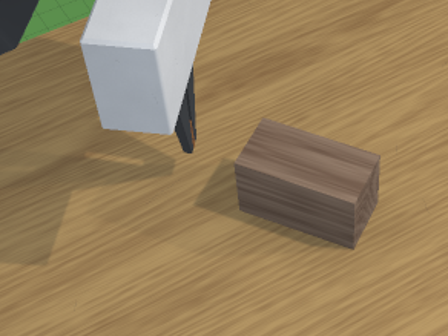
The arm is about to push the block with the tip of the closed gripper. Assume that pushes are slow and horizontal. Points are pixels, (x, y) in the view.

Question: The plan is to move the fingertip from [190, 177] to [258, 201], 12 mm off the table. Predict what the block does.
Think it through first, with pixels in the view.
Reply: In the view, it goes mostly right.
The center of mass is at [308, 183]. Projected to the push's height, it's at [308, 194].
The push's line passes below the center of mass.
Pushing right, below the center of mass, turns it counterclockwise.
Answer: It slides, and turns counterclockwise by about 10° (seen from above).
